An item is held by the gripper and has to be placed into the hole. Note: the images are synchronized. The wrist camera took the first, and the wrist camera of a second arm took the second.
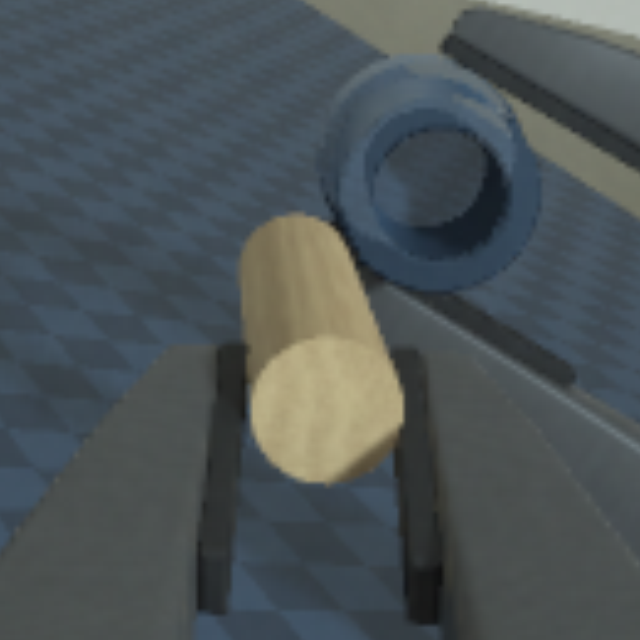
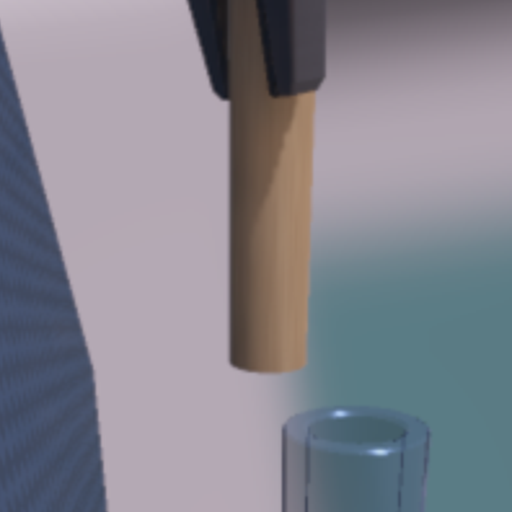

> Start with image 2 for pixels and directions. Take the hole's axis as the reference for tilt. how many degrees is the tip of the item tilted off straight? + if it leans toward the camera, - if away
-2°

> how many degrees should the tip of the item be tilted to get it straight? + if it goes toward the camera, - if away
+2°

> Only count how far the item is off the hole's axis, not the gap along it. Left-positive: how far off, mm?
13.4 mm

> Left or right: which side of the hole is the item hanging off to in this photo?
left

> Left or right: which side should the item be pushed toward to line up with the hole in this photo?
right

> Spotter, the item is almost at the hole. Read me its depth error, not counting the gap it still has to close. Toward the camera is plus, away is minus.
-10.3 mm

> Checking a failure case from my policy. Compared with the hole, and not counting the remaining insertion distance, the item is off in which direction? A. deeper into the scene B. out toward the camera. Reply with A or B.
A
